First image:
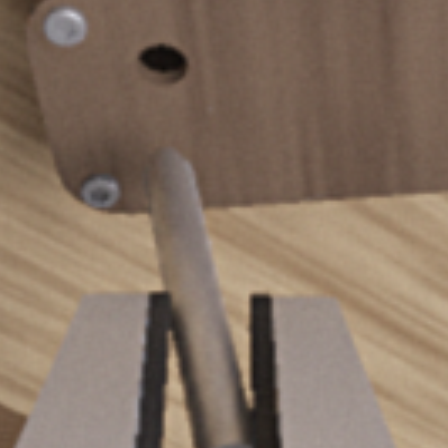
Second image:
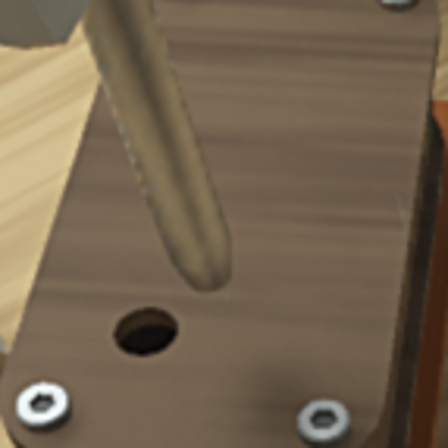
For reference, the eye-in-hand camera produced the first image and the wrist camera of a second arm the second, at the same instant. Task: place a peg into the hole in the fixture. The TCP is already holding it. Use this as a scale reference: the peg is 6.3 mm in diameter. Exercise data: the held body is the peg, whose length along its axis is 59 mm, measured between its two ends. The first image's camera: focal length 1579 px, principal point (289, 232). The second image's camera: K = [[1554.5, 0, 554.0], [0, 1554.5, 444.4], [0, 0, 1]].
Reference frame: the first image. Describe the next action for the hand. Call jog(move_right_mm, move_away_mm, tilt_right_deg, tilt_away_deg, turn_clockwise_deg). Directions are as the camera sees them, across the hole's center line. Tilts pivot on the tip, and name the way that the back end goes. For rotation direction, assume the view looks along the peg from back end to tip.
jog(-1.0, -8.2, -8, 11, 0)
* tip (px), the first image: (164, 161)
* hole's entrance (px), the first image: (162, 65)
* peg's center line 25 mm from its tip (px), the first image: (188, 270)
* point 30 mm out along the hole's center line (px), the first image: (152, 224)
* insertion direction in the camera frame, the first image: [-0.02, -0.69, 0.73]
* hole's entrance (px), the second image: (146, 331)
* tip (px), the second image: (211, 279)
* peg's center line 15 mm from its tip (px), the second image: (165, 151)
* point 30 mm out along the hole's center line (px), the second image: (83, 111)
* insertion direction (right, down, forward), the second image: [-0.03, 0.58, 0.81]
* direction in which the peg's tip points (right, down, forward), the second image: [0.13, 0.71, 0.69]
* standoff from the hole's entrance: 9.3 mm
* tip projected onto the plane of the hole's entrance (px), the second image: (224, 339)
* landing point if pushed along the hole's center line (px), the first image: (166, 115)
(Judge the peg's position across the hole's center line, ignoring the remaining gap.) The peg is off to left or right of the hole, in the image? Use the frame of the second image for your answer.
Right
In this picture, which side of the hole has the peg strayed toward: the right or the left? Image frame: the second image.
It has strayed toward the right.
